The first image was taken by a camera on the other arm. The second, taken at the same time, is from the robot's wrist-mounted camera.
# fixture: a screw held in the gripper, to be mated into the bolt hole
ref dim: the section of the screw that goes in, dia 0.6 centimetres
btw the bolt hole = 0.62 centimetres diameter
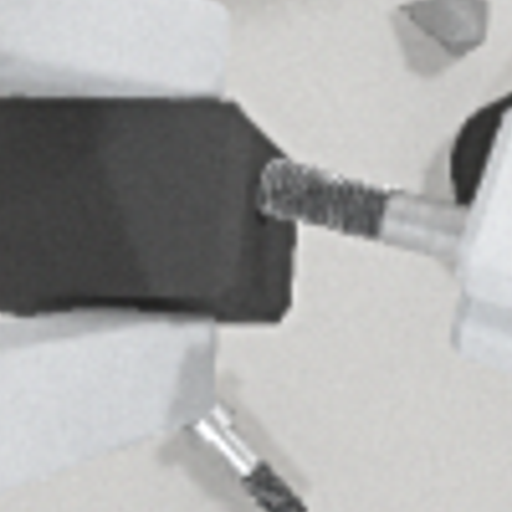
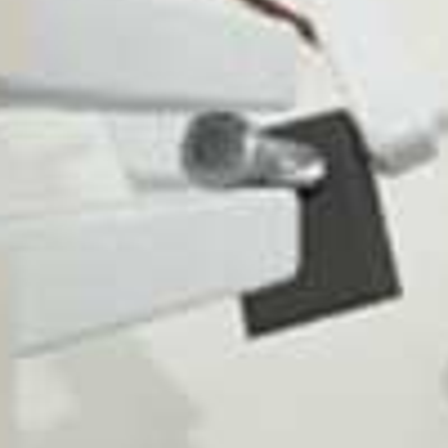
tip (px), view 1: (268, 184)
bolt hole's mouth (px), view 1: (263, 194)
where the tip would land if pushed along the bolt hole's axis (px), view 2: (304, 167)

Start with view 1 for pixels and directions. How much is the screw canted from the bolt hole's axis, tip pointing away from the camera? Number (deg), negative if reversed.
6
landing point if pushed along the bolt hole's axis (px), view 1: (261, 184)
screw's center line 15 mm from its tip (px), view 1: (406, 220)
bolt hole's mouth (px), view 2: (300, 179)
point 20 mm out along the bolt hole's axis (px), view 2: (275, 166)

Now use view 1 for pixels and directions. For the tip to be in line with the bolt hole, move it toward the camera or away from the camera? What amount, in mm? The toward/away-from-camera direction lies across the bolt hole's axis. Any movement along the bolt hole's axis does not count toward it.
away, 1 mm

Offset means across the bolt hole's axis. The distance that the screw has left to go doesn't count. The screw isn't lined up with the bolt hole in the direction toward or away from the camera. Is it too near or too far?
Too near
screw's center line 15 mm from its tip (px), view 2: (256, 158)

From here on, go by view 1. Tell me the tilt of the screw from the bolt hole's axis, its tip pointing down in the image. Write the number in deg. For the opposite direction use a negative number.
-13
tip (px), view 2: (303, 167)
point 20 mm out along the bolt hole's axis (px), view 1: (455, 199)
